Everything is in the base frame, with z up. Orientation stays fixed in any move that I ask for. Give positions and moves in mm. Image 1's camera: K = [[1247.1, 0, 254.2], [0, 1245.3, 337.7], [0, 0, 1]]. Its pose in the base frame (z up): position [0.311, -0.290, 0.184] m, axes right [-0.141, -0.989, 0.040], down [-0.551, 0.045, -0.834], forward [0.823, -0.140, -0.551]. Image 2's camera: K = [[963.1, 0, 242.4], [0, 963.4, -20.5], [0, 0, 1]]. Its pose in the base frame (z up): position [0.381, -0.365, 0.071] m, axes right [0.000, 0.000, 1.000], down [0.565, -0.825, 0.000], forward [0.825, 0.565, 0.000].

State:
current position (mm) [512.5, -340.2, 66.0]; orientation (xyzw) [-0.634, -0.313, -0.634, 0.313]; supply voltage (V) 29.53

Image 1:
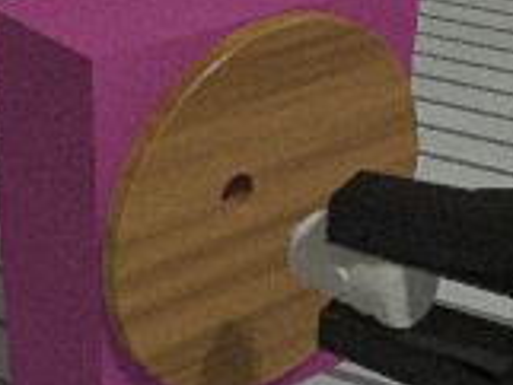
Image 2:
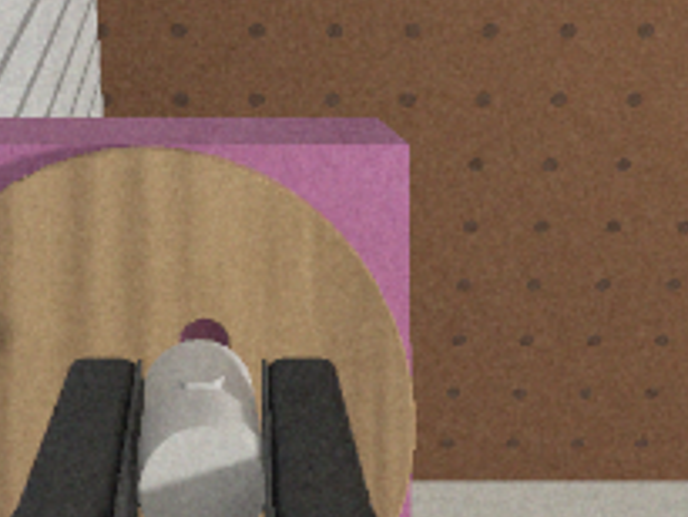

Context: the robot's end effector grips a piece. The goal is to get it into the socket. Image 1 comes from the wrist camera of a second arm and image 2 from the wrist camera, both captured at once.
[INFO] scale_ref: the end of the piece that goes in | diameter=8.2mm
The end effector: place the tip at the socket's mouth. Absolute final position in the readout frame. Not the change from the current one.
[532.2, -330.7, 66.1]

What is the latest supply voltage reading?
29.53 V
